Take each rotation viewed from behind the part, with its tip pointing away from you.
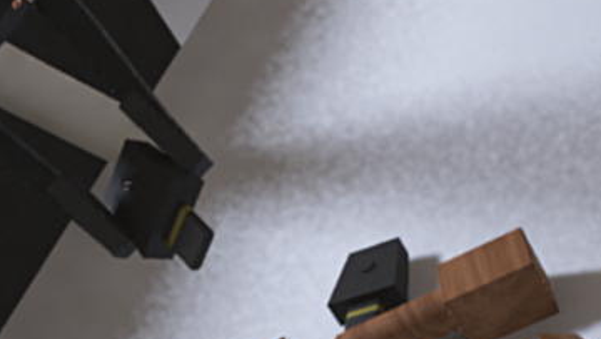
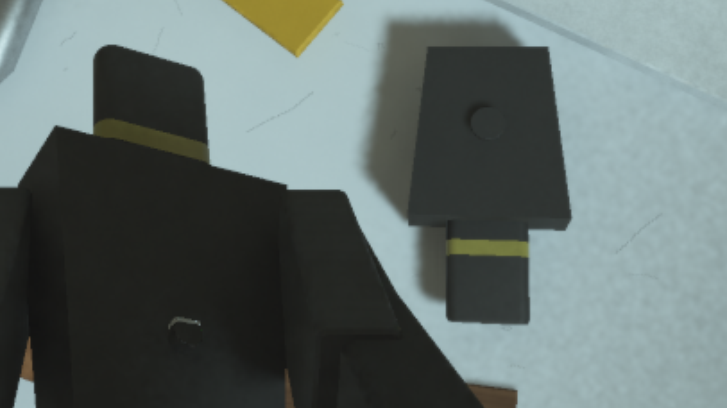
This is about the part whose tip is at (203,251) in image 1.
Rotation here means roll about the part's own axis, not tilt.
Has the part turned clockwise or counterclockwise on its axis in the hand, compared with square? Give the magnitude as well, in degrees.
clockwise, 25°

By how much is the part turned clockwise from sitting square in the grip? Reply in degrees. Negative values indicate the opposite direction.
25

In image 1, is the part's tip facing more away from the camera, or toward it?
toward
